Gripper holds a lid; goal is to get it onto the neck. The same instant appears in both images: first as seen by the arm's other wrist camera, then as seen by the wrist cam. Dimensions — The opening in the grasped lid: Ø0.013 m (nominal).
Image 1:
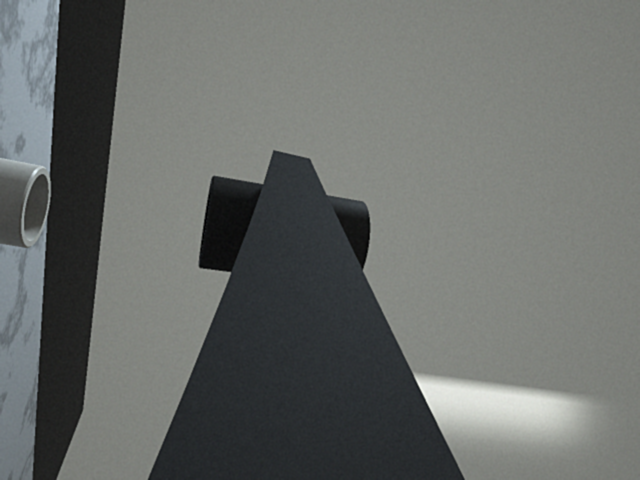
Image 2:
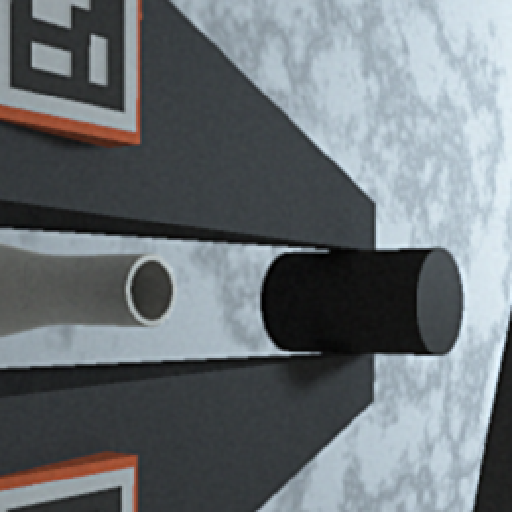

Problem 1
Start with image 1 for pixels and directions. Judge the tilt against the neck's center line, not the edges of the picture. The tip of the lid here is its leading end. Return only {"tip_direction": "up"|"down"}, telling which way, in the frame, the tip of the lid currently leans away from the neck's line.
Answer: {"tip_direction": "down"}

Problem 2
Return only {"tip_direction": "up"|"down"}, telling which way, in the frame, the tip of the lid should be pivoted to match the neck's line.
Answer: {"tip_direction": "up"}

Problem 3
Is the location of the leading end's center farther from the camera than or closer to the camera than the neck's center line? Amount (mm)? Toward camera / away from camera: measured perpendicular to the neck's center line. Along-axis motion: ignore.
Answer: Farther, 4.4 mm
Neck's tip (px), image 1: [37, 207]
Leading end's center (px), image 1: [205, 221]
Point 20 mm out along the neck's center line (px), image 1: [175, 231]
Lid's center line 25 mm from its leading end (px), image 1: [346, 242]
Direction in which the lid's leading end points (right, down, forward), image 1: [-0.96, -0.14, -0.25]
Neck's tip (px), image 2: [152, 290]
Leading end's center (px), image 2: [288, 301]
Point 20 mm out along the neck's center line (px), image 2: [247, 290]
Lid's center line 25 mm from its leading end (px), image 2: [432, 302]
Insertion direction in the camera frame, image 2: [-0.85, -0.01, 0.52]
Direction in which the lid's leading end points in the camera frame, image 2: [-0.87, -0.01, 0.49]
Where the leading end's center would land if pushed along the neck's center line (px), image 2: [172, 300]
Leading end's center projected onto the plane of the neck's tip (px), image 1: [48, 192]

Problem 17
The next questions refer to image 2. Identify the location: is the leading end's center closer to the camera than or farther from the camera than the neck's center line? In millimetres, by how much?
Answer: Farther, 4.8 mm

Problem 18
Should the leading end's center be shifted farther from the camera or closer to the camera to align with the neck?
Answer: Closer

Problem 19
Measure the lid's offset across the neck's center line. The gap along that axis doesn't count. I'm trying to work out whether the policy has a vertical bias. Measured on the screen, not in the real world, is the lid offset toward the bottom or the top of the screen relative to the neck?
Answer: Bottom

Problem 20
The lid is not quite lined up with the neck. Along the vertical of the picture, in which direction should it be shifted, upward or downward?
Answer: Upward
